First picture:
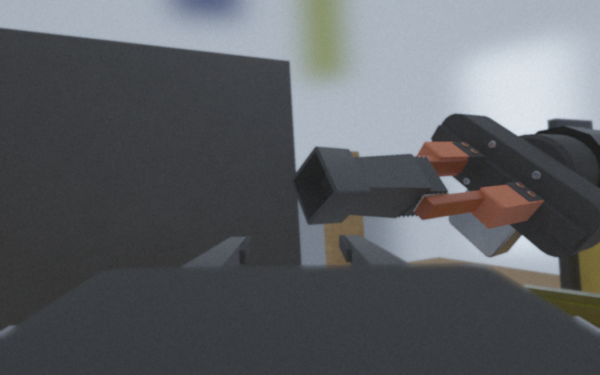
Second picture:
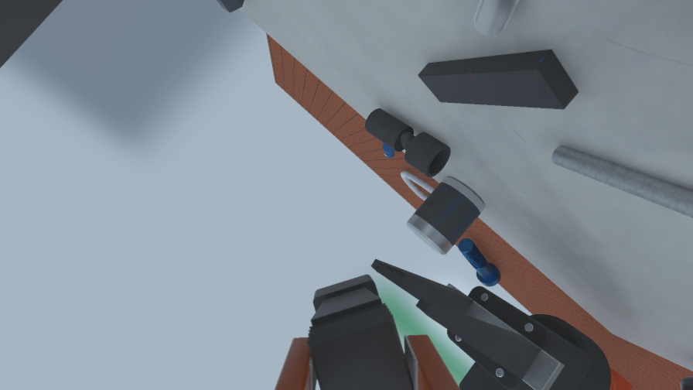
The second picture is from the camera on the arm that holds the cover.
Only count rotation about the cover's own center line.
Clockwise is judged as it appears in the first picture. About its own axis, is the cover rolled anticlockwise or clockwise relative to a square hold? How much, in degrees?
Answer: Clockwise, 16 degrees
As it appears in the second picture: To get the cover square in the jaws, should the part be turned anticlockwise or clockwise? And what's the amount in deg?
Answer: Clockwise, 16 degrees
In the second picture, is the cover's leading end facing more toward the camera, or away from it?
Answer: Away
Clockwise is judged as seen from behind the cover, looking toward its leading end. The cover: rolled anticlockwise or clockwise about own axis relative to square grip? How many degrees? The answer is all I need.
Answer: Anticlockwise, 16 degrees
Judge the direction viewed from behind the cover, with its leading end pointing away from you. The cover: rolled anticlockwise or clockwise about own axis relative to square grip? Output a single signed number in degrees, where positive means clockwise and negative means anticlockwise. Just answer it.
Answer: -16
